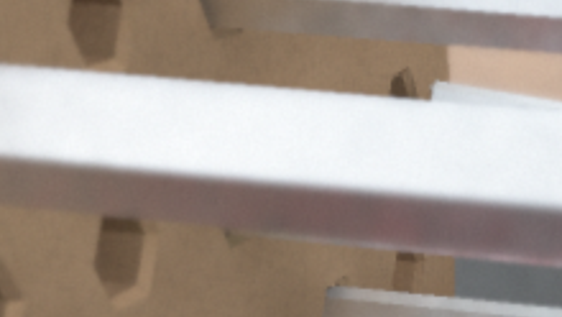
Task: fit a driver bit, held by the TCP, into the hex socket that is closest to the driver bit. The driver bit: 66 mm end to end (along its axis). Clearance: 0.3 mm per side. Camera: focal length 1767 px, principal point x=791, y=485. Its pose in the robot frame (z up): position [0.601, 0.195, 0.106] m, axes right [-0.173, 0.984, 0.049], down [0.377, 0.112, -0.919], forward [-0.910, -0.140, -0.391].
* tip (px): x=427, y=113
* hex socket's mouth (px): x=403, y=112
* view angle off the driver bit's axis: 87.2 degrees
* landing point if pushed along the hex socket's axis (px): x=403, y=111
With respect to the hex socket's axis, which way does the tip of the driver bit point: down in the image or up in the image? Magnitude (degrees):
4.5 degrees up
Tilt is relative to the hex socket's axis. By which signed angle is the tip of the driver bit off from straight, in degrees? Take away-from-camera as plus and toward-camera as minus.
-17.8°
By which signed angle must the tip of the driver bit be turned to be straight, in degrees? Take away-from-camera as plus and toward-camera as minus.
+17.8°
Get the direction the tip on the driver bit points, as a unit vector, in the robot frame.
[0.28, -0.95, 0.14]
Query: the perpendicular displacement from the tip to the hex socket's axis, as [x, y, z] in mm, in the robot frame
[0.2, 0.0, 0.0]
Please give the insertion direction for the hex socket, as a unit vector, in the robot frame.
[0.00, -1.00, 0.00]
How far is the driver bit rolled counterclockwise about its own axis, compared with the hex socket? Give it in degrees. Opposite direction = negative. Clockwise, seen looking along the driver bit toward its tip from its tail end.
0.0
